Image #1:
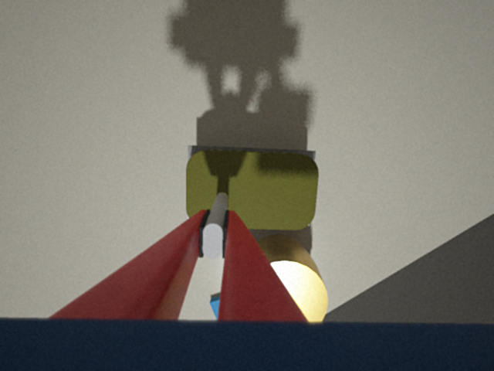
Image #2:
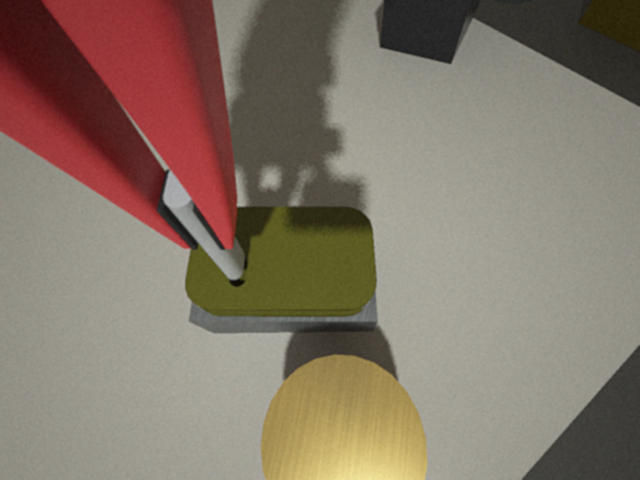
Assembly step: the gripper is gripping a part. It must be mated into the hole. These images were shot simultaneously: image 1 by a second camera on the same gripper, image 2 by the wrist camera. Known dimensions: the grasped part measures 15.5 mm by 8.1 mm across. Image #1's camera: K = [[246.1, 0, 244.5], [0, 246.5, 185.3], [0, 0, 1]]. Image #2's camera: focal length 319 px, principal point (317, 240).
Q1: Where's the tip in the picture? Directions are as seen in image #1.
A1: (221, 204)

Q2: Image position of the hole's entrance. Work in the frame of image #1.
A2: (222, 203)

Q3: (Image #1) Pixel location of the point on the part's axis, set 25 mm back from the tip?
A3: (219, 214)

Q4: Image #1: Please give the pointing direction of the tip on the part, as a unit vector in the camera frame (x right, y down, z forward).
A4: [-0.04, -0.16, 0.99]

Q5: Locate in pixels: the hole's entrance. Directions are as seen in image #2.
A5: (238, 271)

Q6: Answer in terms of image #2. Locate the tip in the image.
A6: (235, 263)

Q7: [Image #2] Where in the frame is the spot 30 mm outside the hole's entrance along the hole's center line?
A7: (221, 247)

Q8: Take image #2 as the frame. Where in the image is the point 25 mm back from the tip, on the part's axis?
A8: (220, 242)

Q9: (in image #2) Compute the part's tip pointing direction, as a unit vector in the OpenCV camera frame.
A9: [0.00, 0.41, 0.91]

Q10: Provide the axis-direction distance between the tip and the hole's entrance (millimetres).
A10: 7.7

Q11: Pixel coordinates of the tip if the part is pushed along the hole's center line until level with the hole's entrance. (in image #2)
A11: (238, 269)

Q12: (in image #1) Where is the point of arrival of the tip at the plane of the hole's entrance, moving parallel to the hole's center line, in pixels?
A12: (222, 201)

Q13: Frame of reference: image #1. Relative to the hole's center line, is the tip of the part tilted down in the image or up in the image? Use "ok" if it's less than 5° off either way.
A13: ok

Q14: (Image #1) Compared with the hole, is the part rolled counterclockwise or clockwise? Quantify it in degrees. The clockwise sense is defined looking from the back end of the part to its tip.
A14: 0°

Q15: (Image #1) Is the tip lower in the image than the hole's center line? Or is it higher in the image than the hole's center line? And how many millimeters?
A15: 1.0 mm higher

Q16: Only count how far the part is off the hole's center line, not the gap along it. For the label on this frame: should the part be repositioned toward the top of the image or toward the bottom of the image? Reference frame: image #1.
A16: Bottom
